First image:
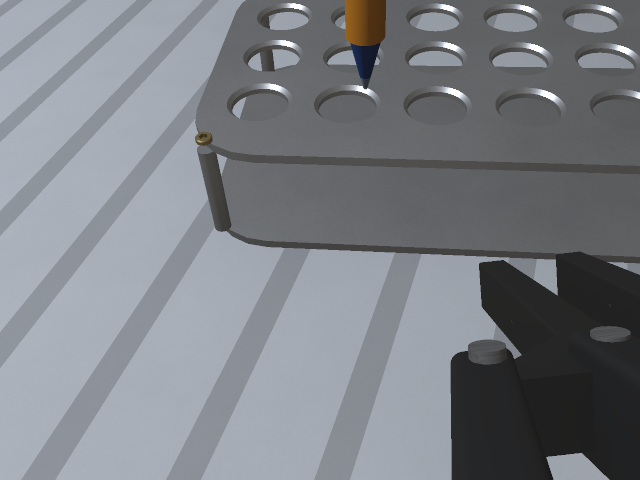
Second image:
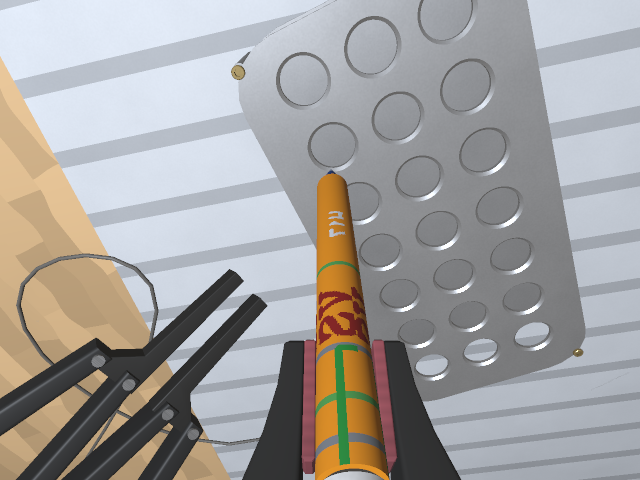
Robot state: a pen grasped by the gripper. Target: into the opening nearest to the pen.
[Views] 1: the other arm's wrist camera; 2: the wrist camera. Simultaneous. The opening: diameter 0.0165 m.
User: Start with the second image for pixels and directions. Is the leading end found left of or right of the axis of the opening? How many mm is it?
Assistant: 1.4 mm left
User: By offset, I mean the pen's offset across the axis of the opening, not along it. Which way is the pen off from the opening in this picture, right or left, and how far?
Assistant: Left, 1.4 mm
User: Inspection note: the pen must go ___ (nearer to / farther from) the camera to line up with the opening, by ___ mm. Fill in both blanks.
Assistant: Nearer to, 6.1 mm
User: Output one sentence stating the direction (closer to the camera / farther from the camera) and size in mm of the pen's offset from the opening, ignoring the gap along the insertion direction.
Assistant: The pen is 6.1 mm farther from the camera.
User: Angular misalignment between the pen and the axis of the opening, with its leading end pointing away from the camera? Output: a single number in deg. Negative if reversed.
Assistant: 0
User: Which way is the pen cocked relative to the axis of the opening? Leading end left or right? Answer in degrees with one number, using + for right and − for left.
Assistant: 0
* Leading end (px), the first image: (365, 88)
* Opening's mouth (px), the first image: (347, 103)
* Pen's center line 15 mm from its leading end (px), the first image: (365, 37)
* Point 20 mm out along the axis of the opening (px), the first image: (345, 38)
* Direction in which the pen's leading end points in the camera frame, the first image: [0.05, 0.69, 0.72]
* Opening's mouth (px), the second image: (333, 147)
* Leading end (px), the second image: (331, 170)
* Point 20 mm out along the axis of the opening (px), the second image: (334, 167)
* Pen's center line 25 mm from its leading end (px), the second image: (333, 200)
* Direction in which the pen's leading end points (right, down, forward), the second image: [0.00, -0.52, 0.85]
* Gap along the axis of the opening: 7.2 mm
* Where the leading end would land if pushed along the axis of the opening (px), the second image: (330, 163)
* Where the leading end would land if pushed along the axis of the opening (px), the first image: (365, 110)
